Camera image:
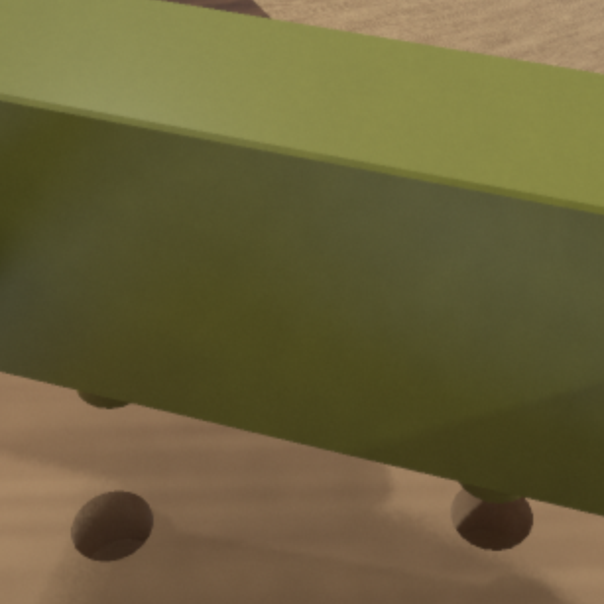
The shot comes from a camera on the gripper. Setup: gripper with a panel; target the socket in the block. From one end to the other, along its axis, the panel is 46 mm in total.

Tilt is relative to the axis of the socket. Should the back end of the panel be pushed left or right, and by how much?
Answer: Left, 2°
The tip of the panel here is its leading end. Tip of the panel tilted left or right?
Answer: Left
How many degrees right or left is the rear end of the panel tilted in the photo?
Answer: 2° right.
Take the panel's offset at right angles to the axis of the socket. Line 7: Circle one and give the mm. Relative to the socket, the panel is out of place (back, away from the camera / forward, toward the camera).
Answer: Back, away from the camera, 2.7 mm
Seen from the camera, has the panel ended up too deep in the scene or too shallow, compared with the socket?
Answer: Too deep
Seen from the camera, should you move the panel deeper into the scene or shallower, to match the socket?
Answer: Shallower
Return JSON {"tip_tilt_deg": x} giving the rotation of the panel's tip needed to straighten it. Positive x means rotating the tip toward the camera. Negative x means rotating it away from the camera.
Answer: {"tip_tilt_deg": 5}
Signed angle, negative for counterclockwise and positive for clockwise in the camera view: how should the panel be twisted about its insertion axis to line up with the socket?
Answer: -16°
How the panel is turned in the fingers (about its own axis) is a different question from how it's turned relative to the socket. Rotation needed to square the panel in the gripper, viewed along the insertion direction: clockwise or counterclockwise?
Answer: Counterclockwise
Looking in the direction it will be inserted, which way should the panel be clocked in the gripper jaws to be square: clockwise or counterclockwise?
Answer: Counterclockwise
